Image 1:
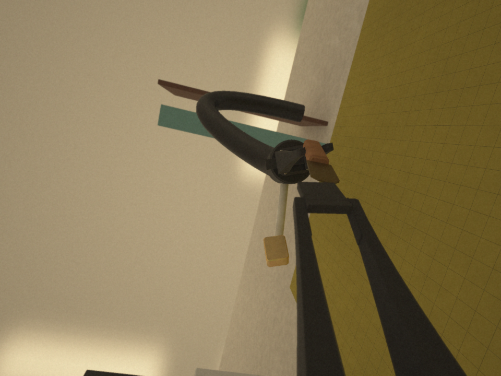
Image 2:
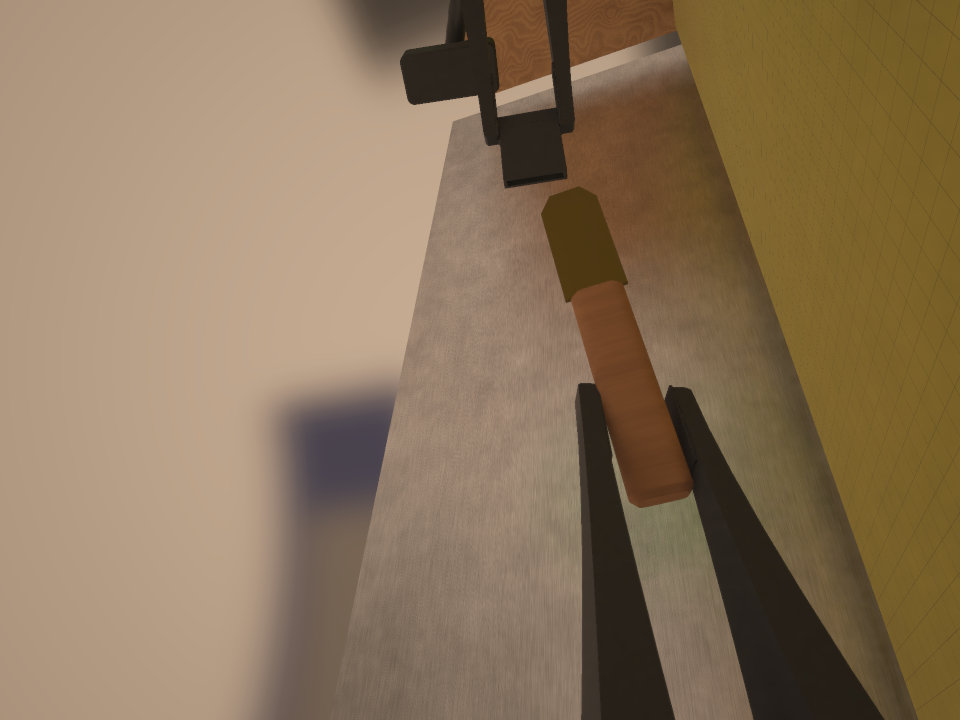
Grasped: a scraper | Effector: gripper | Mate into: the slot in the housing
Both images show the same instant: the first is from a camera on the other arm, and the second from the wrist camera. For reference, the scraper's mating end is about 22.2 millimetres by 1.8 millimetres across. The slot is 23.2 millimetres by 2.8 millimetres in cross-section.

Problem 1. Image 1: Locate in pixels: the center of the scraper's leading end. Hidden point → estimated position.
(326, 182)

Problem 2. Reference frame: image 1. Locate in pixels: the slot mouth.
(315, 185)

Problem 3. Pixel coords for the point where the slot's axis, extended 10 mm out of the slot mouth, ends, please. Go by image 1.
(312, 180)

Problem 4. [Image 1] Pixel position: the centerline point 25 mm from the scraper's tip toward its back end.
(322, 171)

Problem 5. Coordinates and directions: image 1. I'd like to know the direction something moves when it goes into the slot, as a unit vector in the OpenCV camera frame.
[0.00, 0.36, -0.93]

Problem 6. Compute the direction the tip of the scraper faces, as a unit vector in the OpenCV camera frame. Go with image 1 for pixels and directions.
[-0.10, 0.36, -0.93]

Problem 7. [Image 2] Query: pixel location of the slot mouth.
(535, 179)

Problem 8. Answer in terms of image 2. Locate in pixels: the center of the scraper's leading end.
(564, 192)

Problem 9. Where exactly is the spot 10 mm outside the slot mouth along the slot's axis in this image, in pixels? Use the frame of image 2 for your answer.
(537, 197)

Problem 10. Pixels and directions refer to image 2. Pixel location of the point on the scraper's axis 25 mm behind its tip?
(579, 238)

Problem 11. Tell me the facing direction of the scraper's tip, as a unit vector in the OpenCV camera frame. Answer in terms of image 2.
[-0.15, -0.85, 0.51]

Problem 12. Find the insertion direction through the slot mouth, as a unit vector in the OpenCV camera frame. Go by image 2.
[-0.04, -0.87, 0.50]

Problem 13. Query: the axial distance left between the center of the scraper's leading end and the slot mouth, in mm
10.6

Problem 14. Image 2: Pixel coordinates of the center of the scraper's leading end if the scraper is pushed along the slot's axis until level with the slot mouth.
(561, 173)

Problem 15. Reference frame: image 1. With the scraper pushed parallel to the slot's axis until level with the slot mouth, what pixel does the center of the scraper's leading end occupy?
(330, 187)

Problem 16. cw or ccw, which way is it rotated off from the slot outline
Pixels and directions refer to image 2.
ccw

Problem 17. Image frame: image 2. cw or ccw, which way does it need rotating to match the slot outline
cw

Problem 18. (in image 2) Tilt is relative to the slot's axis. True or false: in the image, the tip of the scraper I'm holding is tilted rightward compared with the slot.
False

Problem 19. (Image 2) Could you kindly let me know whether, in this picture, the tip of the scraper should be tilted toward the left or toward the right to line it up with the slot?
The tip should be tilted toward the right.

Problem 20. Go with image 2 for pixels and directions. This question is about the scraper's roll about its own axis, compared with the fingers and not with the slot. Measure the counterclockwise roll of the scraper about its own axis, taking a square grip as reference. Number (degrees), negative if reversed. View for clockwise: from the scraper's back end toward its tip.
18.7

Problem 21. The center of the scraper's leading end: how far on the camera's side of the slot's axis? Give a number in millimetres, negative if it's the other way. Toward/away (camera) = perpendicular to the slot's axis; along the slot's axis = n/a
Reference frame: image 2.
0.5
